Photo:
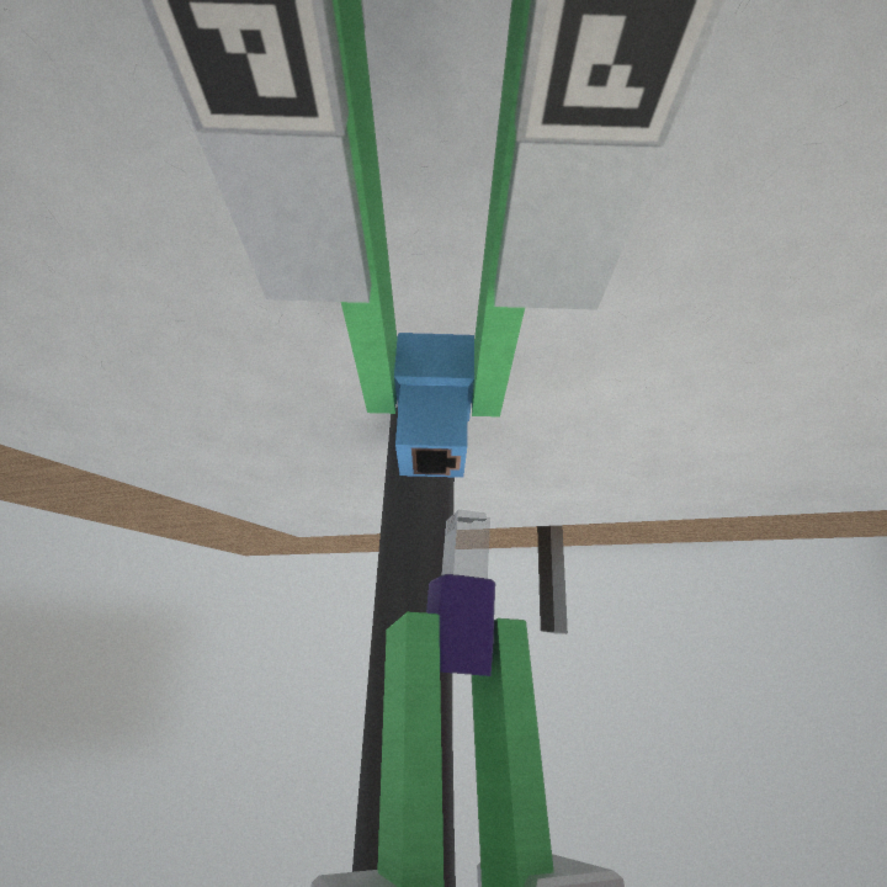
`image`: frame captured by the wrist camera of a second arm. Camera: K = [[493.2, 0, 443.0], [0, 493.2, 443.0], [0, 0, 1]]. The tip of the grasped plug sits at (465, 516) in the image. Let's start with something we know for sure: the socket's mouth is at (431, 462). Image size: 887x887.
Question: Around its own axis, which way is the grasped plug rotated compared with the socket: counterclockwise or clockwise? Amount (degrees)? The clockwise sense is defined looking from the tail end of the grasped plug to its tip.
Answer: Clockwise, 12.7°
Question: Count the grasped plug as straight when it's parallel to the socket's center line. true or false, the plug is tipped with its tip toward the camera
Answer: true
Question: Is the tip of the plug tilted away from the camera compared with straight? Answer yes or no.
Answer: no
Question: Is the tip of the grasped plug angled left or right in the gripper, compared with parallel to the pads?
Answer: Right
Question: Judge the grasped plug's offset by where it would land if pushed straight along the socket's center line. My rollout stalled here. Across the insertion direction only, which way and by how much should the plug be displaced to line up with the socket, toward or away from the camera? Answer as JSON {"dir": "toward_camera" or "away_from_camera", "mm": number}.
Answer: {"dir": "toward_camera", "mm": 8.7}
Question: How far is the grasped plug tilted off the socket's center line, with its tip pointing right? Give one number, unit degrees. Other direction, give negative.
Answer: 3.4
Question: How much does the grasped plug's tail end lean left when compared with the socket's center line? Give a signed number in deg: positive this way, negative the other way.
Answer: 3.4
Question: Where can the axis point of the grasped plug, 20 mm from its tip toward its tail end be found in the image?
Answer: (459, 603)
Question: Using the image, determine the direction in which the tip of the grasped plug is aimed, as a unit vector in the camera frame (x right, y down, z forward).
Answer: [0.09, -0.92, 0.39]
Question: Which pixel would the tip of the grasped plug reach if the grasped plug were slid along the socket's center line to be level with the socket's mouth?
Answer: (465, 478)
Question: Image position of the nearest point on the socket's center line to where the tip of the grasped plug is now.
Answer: (429, 502)
